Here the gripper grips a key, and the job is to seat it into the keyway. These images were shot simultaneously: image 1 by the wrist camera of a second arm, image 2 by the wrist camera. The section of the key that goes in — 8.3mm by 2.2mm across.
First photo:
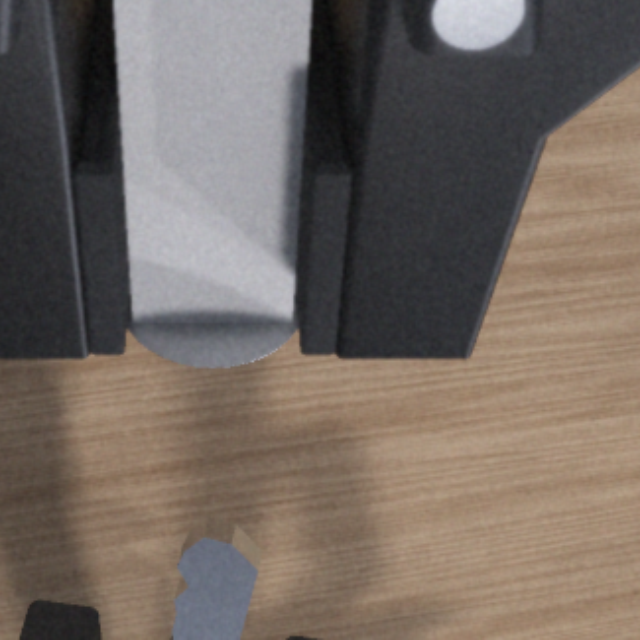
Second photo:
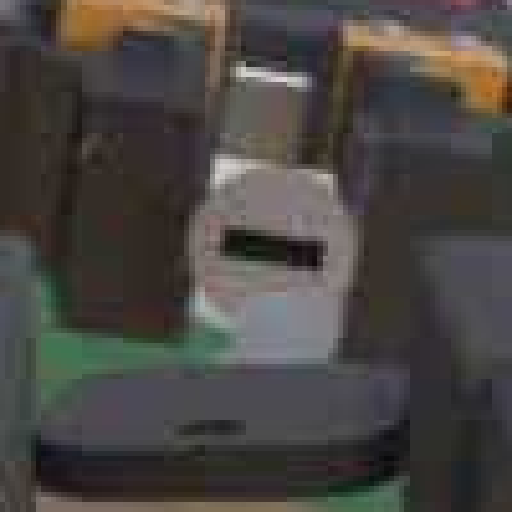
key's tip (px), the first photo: (220, 530)
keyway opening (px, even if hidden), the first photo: (212, 295)
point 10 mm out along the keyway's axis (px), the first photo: (212, 381)
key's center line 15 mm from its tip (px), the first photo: (200, 618)
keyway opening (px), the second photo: (272, 249)
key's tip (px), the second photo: (290, 304)
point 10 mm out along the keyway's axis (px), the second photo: (274, 271)
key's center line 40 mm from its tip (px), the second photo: (223, 433)
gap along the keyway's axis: 28.8 mm
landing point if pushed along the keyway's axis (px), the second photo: (282, 235)
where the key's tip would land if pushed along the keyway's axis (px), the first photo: (221, 307)
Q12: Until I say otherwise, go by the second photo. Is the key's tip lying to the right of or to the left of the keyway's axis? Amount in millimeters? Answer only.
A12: right, 0.9 mm
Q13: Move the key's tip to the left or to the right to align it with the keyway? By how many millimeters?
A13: left, 0.9 mm
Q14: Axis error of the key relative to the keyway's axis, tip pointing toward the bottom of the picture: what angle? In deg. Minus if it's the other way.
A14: 0.7
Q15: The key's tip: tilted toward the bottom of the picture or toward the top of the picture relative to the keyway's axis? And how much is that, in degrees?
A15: down, 0.7°
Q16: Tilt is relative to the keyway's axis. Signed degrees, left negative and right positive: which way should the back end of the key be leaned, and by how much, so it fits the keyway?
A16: +7.1°
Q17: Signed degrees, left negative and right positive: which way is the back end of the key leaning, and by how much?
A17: -7.1°
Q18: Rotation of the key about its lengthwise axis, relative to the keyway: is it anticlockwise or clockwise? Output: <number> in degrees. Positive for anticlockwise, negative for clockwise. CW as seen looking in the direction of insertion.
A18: 12.0
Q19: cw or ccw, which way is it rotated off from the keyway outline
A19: ccw
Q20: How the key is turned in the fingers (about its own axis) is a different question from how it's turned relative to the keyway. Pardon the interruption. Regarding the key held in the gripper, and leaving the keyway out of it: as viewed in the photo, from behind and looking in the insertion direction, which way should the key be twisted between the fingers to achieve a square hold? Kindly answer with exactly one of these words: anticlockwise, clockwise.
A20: clockwise
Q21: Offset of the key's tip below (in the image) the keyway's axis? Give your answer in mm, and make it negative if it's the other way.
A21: -1.2
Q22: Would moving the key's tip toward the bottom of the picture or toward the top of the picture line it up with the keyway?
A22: down
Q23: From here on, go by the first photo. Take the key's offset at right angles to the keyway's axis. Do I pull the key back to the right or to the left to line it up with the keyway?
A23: left
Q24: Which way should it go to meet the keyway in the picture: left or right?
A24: Left
